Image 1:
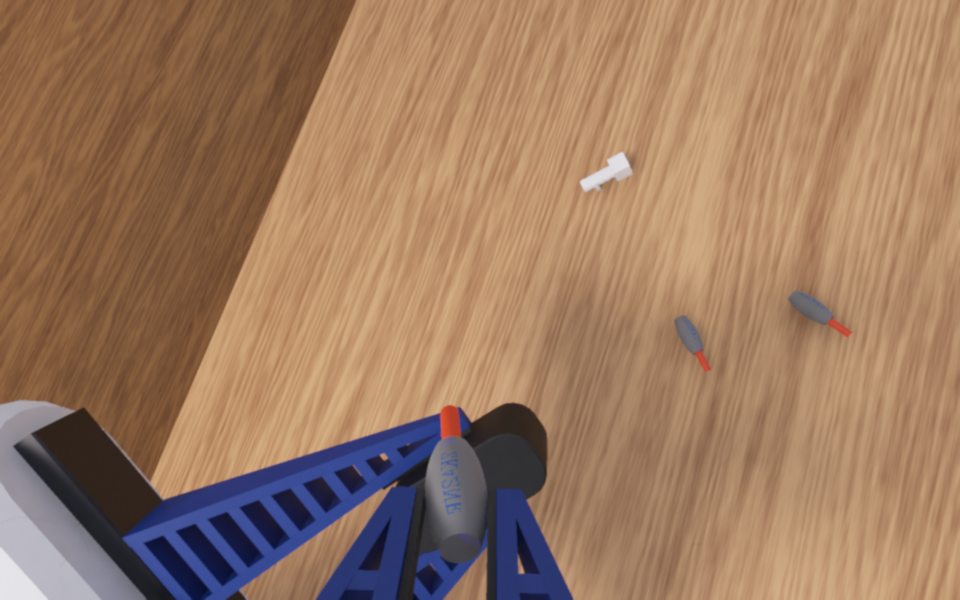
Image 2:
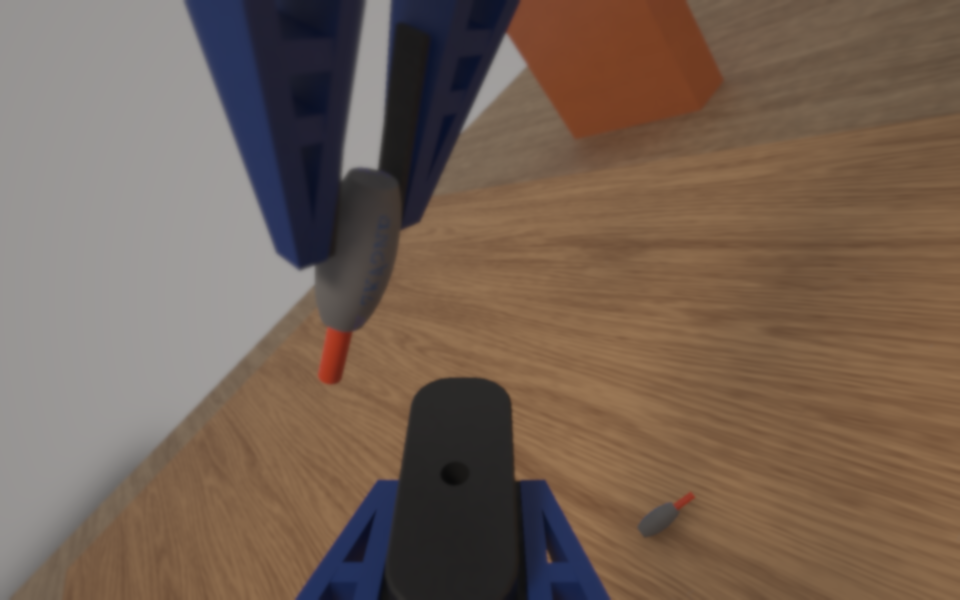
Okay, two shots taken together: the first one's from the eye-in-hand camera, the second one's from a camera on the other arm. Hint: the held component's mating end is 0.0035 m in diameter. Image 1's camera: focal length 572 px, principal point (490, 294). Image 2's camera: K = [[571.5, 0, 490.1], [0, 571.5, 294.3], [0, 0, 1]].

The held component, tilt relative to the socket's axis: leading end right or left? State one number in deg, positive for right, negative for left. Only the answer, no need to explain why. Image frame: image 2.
-17.7
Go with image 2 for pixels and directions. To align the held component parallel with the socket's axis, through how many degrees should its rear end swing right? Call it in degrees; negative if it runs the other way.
-17.7
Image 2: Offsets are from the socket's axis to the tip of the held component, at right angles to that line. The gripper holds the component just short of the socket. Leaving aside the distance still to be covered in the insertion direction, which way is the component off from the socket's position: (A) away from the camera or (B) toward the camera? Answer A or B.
A
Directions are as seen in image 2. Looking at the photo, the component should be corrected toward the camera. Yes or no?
Yes
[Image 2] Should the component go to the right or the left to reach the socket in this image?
The right
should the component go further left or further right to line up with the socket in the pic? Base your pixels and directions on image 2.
further right
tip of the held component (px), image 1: (449, 412)
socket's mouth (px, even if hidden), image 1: (460, 496)
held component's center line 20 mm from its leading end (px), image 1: (455, 487)
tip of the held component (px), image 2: (330, 376)
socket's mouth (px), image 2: (454, 473)
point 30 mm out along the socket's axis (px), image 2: (445, 289)
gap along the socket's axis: 6.3 mm
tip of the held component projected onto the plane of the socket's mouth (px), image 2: (336, 407)
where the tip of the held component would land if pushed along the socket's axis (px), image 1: (454, 398)
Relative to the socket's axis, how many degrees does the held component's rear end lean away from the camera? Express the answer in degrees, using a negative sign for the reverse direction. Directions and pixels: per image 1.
8.4
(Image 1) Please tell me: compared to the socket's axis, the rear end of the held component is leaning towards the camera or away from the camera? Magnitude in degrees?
away, 8.4°
